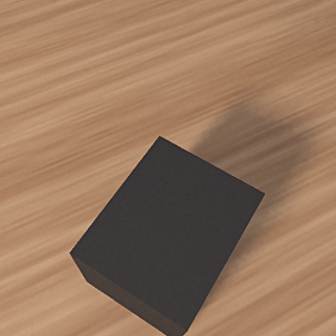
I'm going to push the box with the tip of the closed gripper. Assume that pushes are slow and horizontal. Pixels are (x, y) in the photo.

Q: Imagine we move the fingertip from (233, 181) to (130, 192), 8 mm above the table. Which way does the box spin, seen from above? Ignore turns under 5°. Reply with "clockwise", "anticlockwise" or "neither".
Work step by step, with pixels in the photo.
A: In the photo, it goes mostly left.
The center of mass is at (168, 241). Projected to the push's height, it's at (166, 252).
The push's line passes above the center of mass.
Pushing left, above the center of mass, turns it counterclockwise.
Answer: anticlockwise
